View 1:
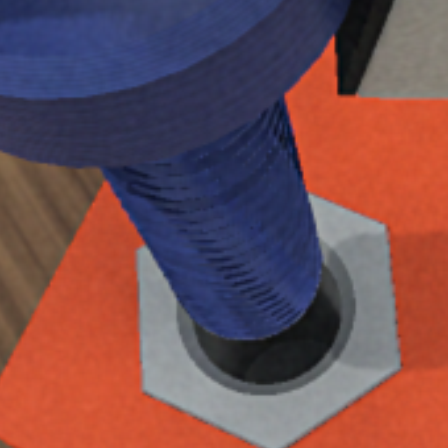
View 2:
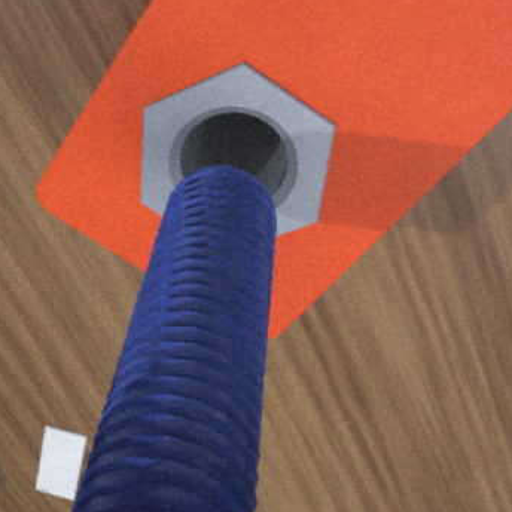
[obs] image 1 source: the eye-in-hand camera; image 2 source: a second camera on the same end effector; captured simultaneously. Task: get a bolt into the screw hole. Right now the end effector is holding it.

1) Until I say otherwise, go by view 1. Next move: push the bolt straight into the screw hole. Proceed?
Yes. It's lined up and straight, so slide it straight in.
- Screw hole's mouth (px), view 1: (265, 307)
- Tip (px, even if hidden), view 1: (247, 269)
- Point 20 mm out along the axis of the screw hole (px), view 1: (249, 265)
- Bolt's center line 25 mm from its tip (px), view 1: (222, 205)
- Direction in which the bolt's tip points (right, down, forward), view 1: [0.20, 0.32, 0.93]
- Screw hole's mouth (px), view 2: (232, 167)
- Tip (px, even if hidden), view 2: (221, 212)
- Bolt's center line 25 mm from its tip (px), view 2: (206, 292)
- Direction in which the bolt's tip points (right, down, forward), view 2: [0.21, -0.56, 0.81]
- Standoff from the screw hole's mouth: 18.6 mm
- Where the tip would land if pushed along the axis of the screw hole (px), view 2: (230, 167)
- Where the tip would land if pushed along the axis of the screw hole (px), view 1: (262, 307)
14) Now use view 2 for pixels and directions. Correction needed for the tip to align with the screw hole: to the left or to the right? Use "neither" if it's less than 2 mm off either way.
neither
